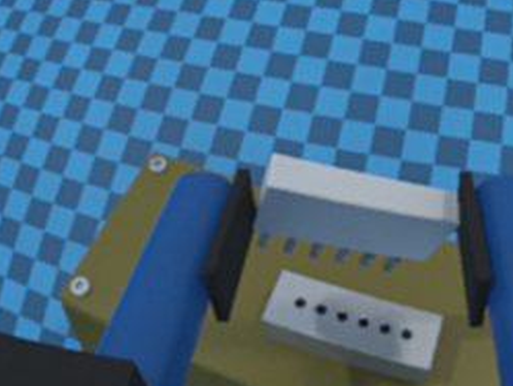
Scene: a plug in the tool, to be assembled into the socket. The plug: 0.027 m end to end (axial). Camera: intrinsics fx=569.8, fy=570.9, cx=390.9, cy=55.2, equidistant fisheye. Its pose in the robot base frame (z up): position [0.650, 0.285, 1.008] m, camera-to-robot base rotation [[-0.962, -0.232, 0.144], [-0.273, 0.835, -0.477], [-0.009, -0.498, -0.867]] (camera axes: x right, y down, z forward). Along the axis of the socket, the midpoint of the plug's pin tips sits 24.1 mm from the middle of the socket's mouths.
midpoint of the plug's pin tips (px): [326, 256]
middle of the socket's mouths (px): [352, 318]
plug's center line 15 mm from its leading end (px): [347, 223]
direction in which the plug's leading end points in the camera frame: [-0.34, 0.66, 0.67]
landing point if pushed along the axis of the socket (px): [327, 305]
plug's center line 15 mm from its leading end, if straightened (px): [325, 215]

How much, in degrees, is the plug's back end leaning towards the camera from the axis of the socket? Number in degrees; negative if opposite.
+4.3

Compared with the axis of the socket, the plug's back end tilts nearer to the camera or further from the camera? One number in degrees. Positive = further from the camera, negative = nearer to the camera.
-4.3

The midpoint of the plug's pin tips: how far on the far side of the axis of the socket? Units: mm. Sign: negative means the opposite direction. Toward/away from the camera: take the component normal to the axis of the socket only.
+3.2

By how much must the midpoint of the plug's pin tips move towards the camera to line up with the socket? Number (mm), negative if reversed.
+3.2

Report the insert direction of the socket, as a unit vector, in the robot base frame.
[0.00, 0.34, -0.94]

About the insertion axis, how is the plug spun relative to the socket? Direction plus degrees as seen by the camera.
CCW 15.1°

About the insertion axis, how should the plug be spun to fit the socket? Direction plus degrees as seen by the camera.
CW 15.1°

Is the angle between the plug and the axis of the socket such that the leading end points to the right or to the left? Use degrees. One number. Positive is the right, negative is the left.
-14.9

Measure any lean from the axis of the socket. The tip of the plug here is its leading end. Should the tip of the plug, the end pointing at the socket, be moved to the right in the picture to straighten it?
Yes

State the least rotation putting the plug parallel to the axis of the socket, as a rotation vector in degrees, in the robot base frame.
[0, 15, 5]

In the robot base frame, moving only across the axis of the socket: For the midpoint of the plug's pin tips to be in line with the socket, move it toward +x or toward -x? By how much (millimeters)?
6.6 mm -x
